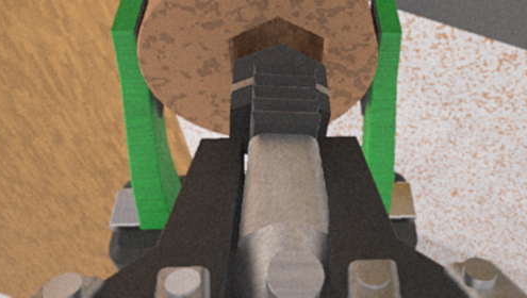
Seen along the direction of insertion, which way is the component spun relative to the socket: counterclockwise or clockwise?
It's spun clockwise.

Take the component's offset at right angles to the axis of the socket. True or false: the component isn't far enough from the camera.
False

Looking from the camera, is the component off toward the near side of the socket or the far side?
Far side

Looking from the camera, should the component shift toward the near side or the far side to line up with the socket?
Near side
